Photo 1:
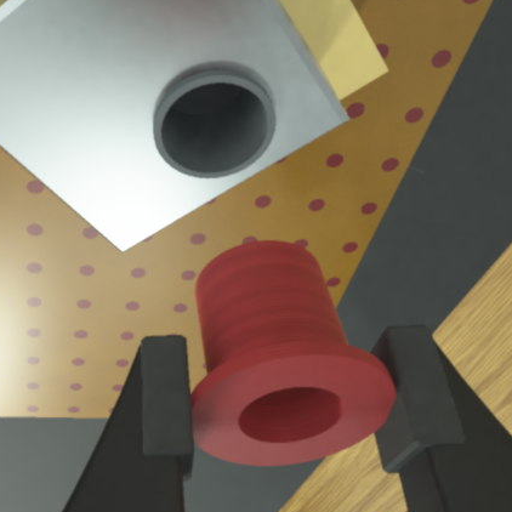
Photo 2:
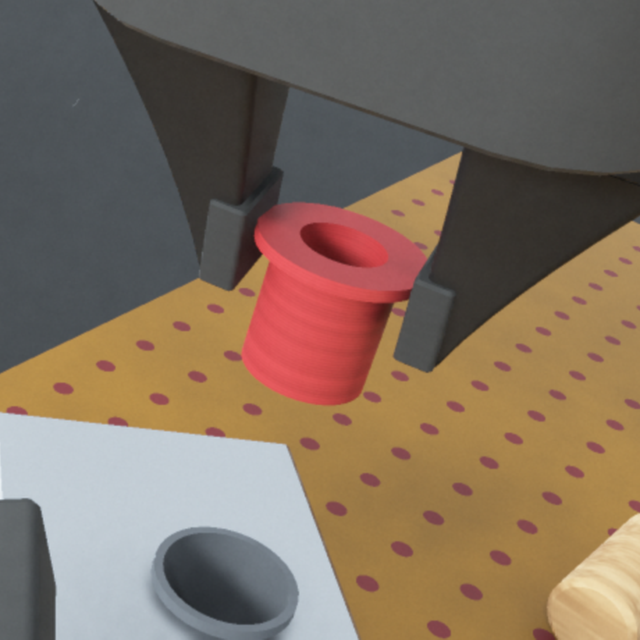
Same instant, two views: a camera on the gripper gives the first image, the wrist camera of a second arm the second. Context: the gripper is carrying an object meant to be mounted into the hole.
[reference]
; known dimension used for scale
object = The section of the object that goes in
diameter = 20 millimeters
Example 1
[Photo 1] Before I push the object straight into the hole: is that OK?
Yes. It's lined up and straight, so guide it straight in.
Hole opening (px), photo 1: (214, 130)
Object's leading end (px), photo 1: (258, 285)
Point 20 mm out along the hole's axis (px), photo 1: (229, 190)
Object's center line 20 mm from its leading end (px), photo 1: (286, 398)
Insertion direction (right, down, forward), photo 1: [-0.06, -0.67, 0.74]
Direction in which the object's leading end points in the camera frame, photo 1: [-0.06, -0.67, 0.74]
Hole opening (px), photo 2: (226, 576)
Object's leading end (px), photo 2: (302, 368)
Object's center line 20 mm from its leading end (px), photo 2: (338, 259)
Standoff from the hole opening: 44.1 mm
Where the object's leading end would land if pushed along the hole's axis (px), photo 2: (231, 577)
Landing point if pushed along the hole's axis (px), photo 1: (218, 128)
